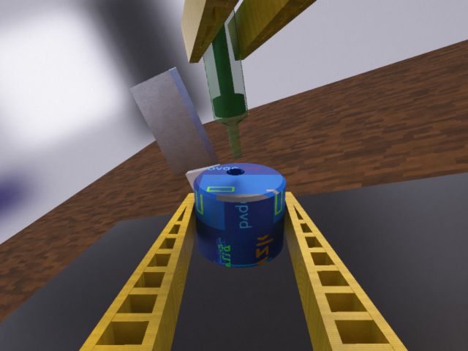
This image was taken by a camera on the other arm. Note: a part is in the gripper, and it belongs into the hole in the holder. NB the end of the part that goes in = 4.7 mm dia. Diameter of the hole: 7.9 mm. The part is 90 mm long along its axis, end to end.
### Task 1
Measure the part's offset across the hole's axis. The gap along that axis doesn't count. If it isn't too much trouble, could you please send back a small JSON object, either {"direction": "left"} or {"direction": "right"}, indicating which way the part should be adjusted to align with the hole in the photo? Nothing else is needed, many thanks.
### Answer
{"direction": "left"}

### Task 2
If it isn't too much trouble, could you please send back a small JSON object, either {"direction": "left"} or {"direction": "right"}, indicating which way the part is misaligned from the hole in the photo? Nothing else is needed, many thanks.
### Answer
{"direction": "right"}
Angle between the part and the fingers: 64°
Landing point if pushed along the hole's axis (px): x=237, y=176
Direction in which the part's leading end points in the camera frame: [0.15, 0.89, 0.43]

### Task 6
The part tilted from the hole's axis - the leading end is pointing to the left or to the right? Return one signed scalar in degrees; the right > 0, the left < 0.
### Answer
7

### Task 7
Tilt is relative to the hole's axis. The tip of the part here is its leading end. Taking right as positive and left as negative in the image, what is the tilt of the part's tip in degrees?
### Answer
7°
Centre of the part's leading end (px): x=237, y=156

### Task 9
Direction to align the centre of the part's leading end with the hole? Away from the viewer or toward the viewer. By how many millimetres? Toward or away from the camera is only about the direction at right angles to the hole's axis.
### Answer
5 mm away

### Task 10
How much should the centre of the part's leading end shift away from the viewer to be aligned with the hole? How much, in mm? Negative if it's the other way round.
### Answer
5

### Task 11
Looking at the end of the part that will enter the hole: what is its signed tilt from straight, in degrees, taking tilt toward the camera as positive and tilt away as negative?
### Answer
-3°

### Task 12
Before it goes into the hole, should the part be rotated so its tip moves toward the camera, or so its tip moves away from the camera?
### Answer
It should be rotated so its tip moves toward the camera.
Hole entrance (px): x=235, y=171
